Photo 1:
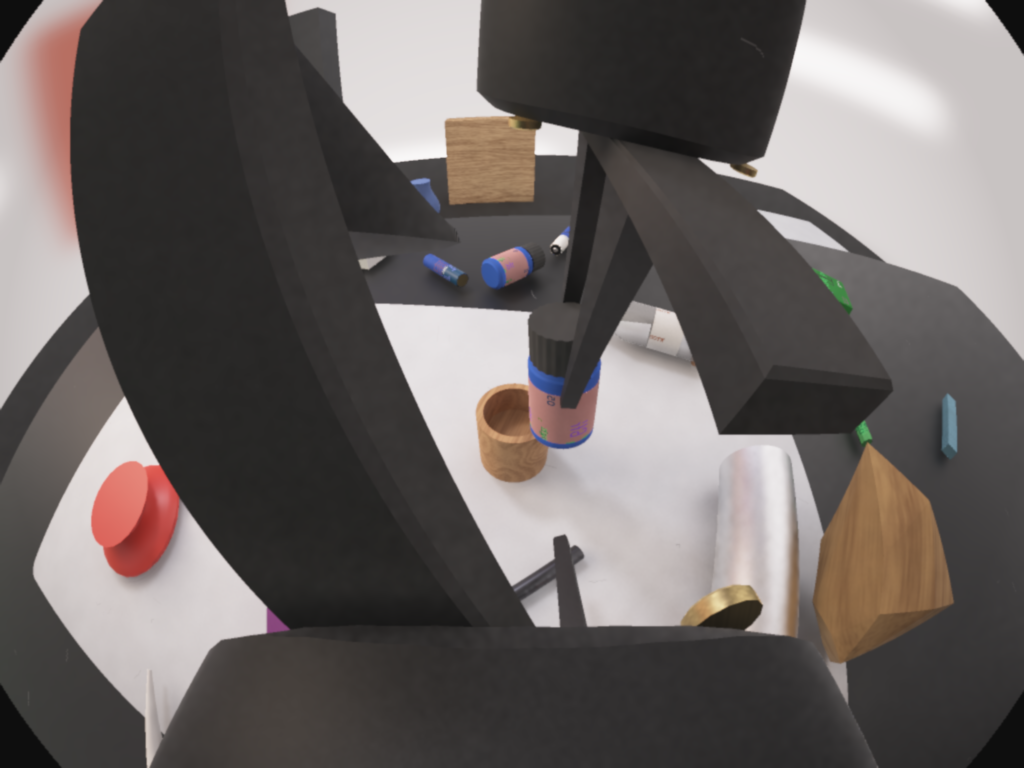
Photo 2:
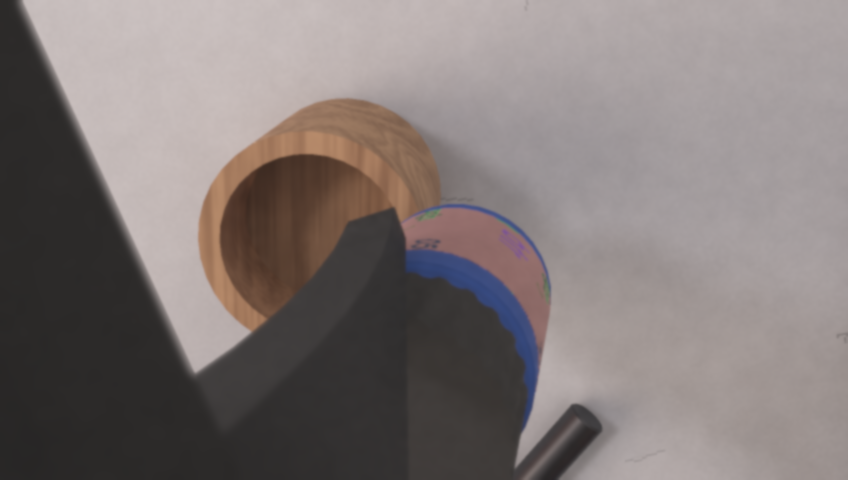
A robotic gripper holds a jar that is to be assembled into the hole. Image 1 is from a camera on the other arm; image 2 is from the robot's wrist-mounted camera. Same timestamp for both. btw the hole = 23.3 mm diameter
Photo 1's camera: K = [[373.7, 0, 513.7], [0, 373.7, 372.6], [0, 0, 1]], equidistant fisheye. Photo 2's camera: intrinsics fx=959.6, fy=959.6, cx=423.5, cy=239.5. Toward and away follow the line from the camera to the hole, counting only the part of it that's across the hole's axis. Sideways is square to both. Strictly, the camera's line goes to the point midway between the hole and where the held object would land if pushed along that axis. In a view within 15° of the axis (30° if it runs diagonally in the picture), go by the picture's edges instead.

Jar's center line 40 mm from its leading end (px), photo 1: (565, 331)
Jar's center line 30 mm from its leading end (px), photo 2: (415, 377)
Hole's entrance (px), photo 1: (514, 411)
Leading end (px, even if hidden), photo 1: (561, 428)
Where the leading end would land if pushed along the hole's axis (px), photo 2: (462, 281)
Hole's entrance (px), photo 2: (310, 245)
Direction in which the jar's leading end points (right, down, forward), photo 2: [0.18, -0.22, 0.96]
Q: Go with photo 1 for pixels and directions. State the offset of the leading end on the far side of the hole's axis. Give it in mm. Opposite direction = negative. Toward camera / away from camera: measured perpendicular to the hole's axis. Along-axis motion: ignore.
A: -8.5
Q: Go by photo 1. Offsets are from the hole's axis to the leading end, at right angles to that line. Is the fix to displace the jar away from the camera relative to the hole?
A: Yes
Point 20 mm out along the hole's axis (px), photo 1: (514, 372)
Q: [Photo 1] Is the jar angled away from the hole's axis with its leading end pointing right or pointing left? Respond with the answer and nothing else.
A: Right
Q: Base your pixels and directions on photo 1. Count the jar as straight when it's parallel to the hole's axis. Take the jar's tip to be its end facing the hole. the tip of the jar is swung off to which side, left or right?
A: right
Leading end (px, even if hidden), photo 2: (461, 289)
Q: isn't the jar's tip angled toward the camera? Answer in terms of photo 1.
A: yes
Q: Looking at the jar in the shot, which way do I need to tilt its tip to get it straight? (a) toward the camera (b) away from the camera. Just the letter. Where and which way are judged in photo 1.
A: b
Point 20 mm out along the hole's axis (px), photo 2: (273, 299)
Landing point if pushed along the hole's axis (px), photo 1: (560, 433)
